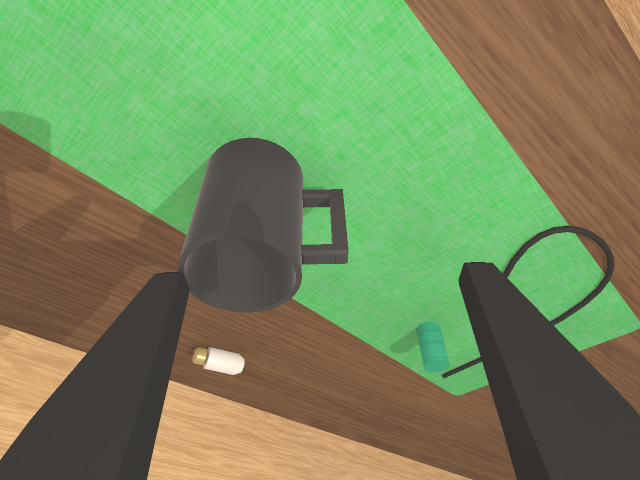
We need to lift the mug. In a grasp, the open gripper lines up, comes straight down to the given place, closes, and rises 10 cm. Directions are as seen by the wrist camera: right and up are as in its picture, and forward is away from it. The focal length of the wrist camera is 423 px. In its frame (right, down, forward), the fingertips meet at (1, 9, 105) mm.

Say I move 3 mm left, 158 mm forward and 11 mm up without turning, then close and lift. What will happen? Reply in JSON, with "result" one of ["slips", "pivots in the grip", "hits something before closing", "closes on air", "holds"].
{"result": "holds"}
